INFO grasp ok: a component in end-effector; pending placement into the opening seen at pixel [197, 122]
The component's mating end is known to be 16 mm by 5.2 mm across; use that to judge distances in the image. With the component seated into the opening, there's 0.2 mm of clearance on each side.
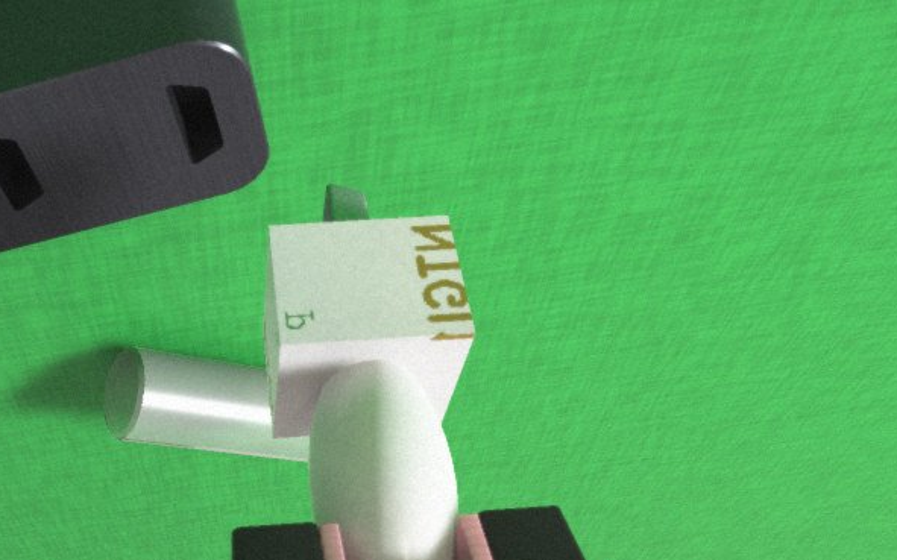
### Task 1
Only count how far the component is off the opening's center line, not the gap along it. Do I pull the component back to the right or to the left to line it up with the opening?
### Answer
left
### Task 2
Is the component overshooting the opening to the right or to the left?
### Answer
right
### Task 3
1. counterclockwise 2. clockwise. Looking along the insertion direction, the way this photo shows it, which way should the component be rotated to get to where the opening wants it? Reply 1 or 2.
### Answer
1
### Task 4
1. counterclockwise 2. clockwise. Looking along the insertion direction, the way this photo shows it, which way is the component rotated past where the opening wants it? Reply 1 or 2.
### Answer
2
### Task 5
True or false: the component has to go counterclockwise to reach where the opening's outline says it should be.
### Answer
True.
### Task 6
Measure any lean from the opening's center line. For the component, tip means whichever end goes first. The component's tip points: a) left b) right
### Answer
b
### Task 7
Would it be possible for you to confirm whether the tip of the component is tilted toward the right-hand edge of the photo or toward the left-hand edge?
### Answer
It is tilted toward the right-hand edge.
